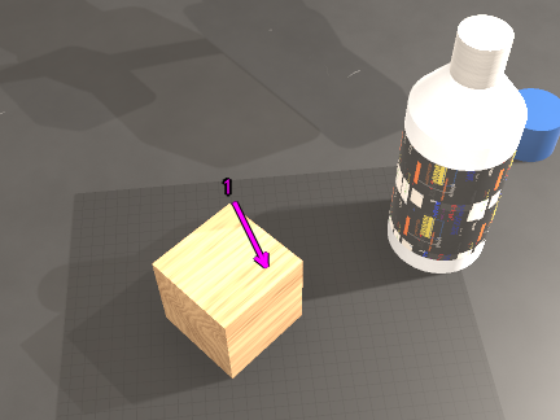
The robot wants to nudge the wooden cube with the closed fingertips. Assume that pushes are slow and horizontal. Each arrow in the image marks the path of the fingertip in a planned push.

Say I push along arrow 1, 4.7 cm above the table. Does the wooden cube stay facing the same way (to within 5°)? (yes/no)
no
